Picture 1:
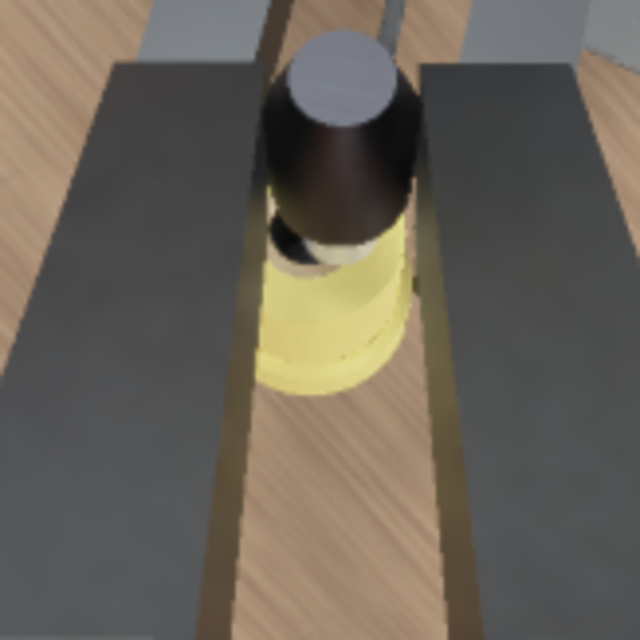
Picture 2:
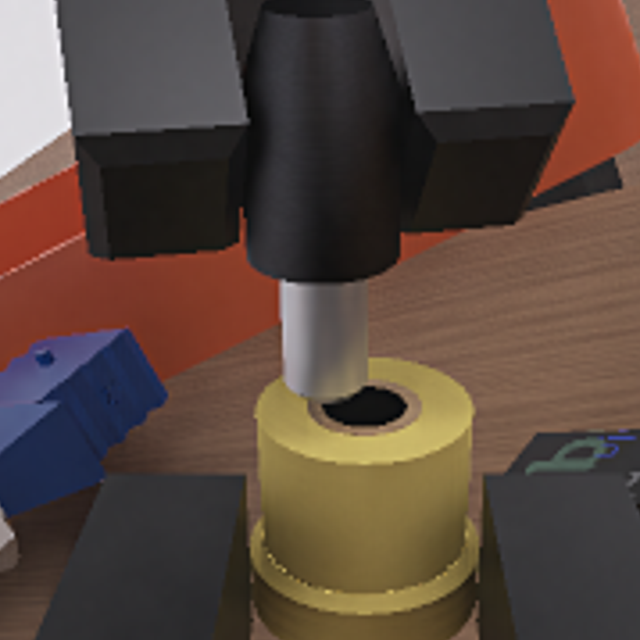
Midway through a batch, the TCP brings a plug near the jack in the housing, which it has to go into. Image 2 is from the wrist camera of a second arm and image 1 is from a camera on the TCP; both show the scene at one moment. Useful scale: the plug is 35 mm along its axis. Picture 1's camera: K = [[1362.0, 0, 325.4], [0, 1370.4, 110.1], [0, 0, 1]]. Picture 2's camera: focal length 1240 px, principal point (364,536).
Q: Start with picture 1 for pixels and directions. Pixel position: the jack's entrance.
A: (307,229)
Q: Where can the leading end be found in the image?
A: (340,233)
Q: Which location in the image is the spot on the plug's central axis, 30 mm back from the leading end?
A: (342,105)
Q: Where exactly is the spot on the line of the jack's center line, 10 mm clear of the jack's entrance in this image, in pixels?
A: (305,192)
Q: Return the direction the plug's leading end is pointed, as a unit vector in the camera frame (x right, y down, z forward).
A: [0.00, 0.45, 0.89]
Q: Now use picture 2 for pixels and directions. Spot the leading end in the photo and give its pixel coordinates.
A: (326,389)
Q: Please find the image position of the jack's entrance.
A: (364,406)
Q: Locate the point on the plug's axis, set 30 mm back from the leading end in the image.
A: (319,71)
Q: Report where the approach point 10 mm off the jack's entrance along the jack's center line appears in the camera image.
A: (364,312)
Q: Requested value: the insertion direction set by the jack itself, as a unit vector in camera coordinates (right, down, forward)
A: [0.00, 0.82, 0.58]
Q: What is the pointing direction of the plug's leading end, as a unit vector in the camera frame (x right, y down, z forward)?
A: [0.00, 0.82, 0.58]
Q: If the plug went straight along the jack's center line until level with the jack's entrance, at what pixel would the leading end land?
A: (326,404)
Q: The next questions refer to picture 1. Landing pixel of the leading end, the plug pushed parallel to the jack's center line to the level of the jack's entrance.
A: (340,239)
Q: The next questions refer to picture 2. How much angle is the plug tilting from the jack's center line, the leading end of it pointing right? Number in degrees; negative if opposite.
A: 0
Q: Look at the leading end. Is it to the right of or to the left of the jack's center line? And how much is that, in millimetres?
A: Left, 3.7 mm
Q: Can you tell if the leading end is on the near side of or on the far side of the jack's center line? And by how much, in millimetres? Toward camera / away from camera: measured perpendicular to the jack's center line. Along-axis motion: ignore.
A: Far side, 0.4 mm
